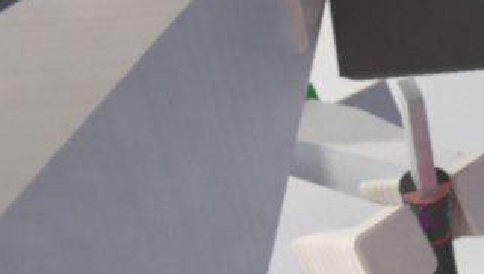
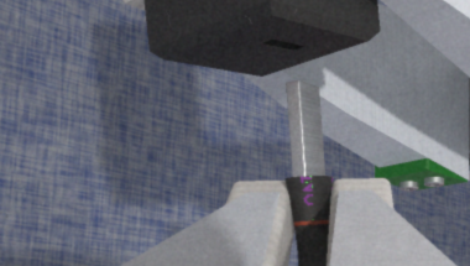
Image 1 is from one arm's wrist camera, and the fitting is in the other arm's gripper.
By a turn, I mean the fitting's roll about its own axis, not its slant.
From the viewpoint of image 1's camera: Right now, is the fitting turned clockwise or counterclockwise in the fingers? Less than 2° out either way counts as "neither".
Clockwise
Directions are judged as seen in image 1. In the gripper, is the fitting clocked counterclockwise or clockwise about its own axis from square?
Clockwise
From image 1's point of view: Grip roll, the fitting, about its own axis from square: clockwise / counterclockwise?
Clockwise
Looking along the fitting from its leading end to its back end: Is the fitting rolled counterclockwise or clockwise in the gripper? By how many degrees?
Clockwise, 24°
